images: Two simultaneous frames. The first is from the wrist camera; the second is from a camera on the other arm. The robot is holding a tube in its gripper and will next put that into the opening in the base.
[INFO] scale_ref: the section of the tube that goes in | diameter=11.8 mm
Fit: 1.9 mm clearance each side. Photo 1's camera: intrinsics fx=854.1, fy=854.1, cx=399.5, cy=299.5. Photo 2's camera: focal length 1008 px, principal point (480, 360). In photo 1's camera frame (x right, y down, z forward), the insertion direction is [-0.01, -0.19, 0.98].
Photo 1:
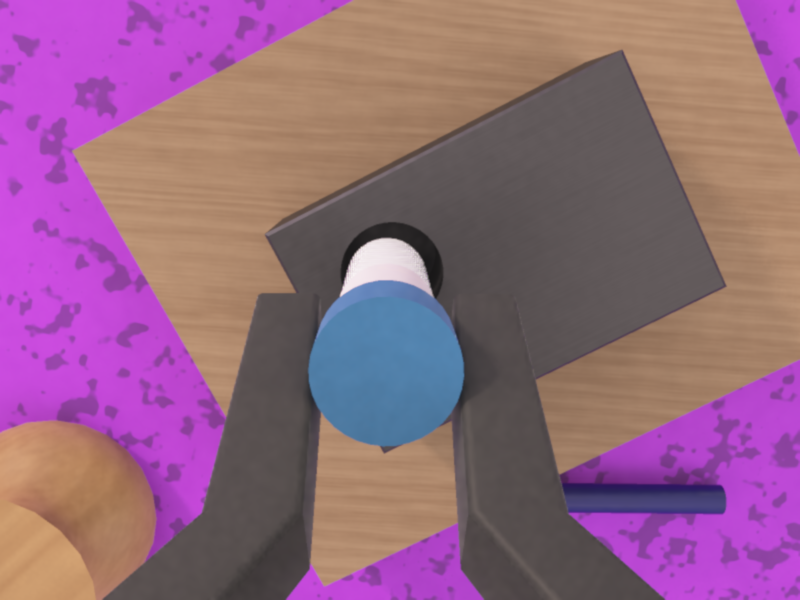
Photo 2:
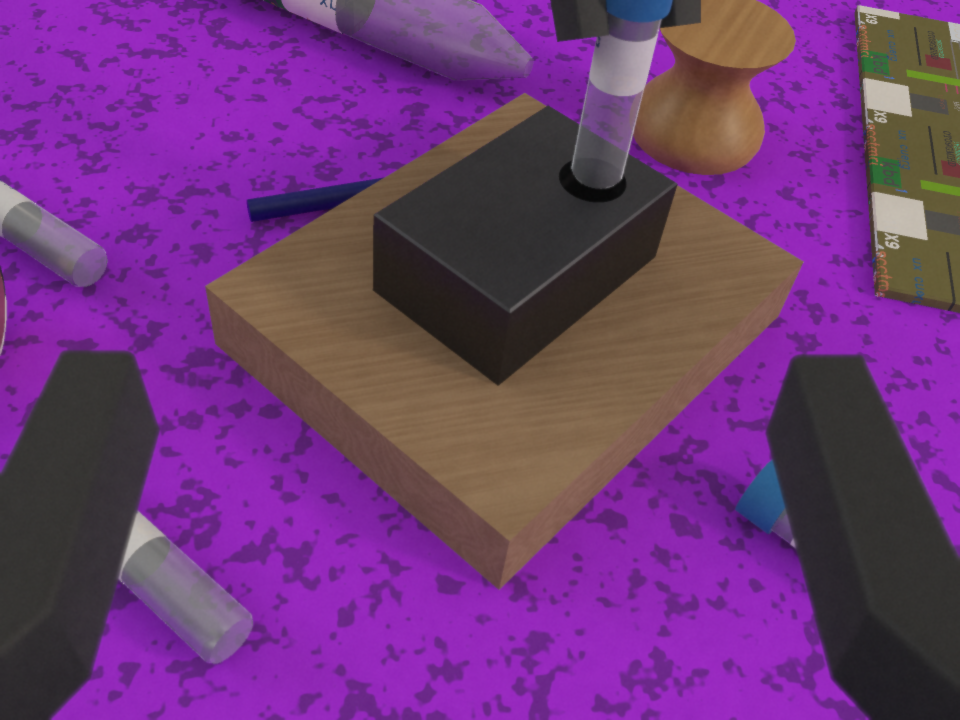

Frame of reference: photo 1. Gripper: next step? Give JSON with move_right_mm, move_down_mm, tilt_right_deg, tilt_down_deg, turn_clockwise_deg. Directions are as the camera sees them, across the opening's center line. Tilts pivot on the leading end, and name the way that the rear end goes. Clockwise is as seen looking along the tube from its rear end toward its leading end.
{"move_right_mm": 0.8, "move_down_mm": -0.2, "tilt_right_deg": 0, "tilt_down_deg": 0, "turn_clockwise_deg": 0}
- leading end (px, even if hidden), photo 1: (386, 276)
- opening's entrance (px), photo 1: (392, 273)
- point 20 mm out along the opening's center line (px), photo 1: (392, 299)
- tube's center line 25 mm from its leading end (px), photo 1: (386, 311)
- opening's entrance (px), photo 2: (592, 179)
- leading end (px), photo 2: (596, 173)
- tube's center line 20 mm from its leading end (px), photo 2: (612, 99)
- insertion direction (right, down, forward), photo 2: [-0.09, 0.64, 0.76]
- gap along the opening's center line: 1.5 mm
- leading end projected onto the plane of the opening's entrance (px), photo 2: (595, 178)
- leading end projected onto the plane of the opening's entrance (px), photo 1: (386, 274)
